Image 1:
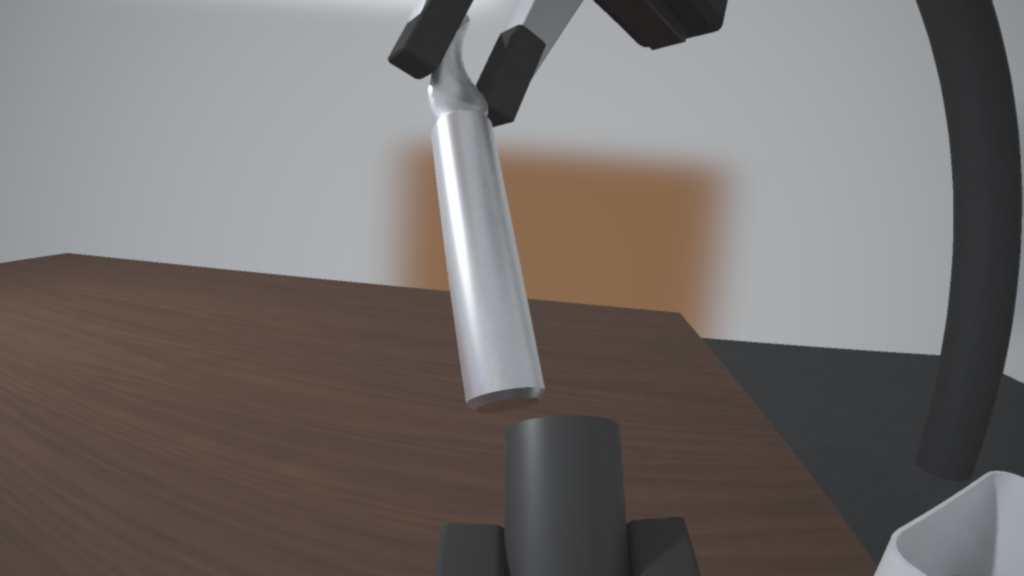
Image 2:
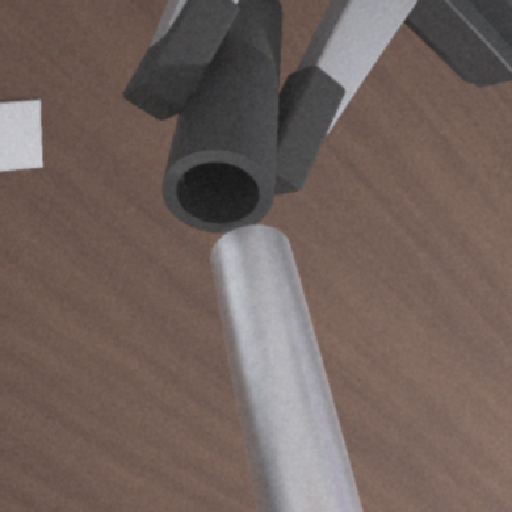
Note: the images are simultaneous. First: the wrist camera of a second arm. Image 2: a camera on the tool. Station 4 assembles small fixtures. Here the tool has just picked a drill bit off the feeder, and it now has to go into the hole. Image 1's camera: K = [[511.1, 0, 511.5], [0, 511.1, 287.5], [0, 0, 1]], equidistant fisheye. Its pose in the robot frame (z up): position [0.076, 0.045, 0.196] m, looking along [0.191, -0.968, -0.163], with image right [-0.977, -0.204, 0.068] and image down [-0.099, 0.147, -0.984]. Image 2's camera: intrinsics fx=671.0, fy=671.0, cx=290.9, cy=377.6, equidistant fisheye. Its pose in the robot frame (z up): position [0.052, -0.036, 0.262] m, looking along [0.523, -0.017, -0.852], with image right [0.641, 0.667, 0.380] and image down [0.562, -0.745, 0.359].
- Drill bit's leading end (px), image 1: (507, 405)
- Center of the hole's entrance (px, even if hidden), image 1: (562, 432)
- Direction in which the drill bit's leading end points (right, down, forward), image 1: [0.17, 0.90, -0.39]
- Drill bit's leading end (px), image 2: (249, 248)
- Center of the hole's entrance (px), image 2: (217, 194)
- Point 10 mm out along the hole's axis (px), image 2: (211, 240)
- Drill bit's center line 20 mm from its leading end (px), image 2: (273, 354)
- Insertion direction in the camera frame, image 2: [0.01, -0.84, 0.54]
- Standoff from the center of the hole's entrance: 4.9 mm
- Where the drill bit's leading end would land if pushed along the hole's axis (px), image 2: (250, 226)
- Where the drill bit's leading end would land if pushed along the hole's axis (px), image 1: (507, 435)
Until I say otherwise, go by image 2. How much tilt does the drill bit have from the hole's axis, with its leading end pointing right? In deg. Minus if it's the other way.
-12.3
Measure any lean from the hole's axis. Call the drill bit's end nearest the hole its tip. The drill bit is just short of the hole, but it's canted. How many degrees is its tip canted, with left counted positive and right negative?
+12.3°
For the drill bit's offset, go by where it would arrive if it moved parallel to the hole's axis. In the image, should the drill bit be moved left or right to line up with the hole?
Left
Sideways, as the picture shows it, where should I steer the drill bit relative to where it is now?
Further left
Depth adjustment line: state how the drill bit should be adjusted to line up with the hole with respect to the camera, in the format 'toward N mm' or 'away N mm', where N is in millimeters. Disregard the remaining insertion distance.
toward 6.2 mm
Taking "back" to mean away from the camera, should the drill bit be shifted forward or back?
forward
